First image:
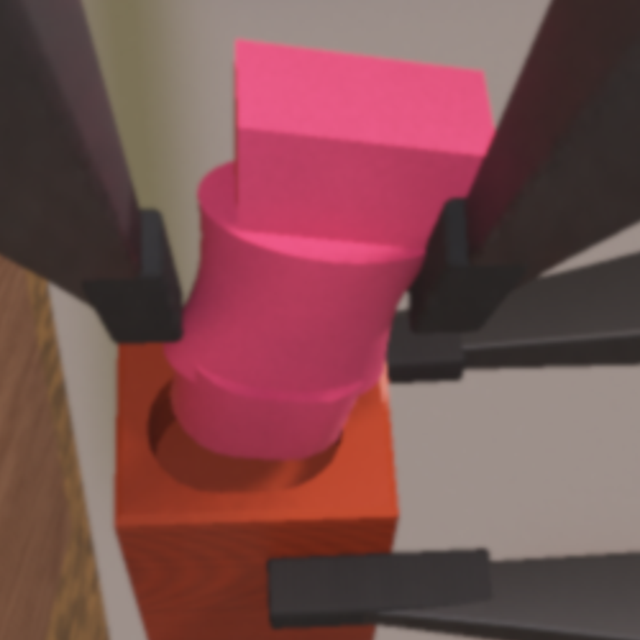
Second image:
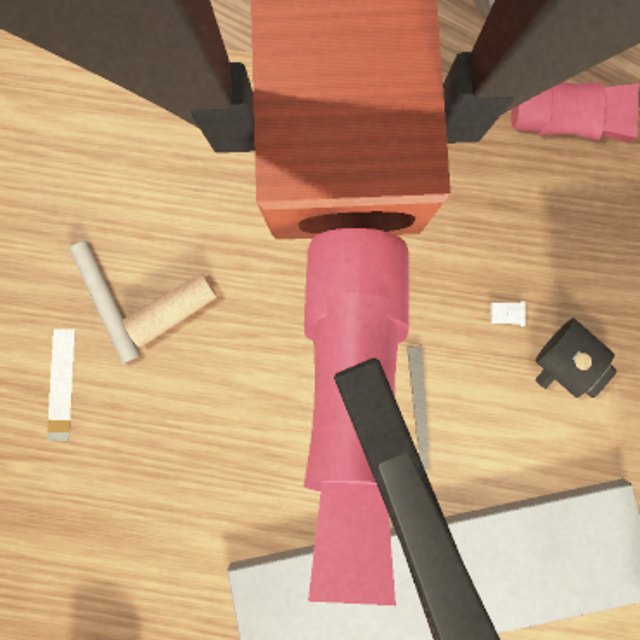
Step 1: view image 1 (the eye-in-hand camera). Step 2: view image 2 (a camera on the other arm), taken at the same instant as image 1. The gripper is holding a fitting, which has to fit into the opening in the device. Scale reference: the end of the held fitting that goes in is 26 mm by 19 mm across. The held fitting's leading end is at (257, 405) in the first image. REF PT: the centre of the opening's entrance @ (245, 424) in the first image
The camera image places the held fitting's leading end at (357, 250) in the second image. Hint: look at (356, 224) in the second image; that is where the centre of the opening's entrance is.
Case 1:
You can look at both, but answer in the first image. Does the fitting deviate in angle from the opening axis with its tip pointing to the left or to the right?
left
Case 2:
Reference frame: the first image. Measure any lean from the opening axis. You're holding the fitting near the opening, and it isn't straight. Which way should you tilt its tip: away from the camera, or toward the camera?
away
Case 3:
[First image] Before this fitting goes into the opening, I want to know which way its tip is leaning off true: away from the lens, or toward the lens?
Toward the lens
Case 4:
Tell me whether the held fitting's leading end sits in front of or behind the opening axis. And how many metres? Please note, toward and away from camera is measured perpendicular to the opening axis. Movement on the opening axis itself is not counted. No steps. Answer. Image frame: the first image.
0.0001 m behind
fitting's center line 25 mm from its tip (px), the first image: (294, 300)
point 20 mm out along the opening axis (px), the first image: (241, 355)
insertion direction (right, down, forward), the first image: [0.02, 0.45, 0.89]
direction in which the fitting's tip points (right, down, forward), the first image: [-0.19, 0.52, 0.84]
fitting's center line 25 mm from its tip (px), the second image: (354, 382)
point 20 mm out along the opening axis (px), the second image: (361, 327)
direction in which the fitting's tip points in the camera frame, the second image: [0.04, -0.92, 0.40]
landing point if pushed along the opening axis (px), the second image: (356, 222)
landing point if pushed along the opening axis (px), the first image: (258, 423)
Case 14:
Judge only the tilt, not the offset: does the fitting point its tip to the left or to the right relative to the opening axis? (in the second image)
right
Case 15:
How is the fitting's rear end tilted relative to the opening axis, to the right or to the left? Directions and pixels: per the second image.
left
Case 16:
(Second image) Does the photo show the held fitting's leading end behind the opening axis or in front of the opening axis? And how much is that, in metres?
0.0020 m in front
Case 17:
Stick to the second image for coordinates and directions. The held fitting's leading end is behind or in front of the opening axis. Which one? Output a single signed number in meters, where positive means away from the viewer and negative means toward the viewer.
-0.0020
